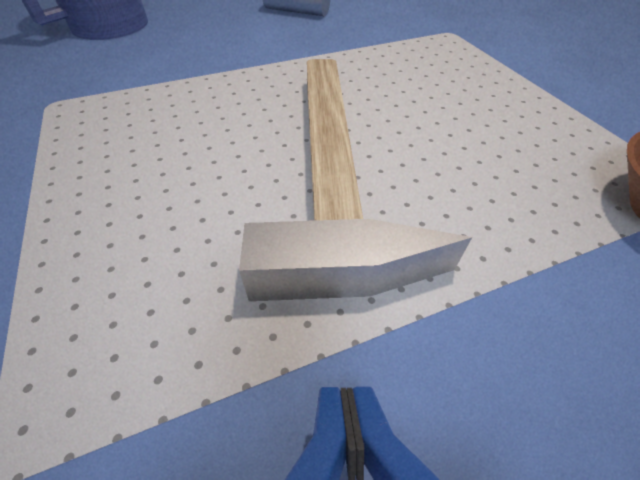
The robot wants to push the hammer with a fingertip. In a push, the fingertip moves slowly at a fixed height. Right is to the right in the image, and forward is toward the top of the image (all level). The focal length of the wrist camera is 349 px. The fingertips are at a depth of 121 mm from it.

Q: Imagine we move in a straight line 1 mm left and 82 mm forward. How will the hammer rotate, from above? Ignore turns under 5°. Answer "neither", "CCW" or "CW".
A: neither

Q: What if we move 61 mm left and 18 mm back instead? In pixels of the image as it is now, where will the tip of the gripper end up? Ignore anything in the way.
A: [155, 462]
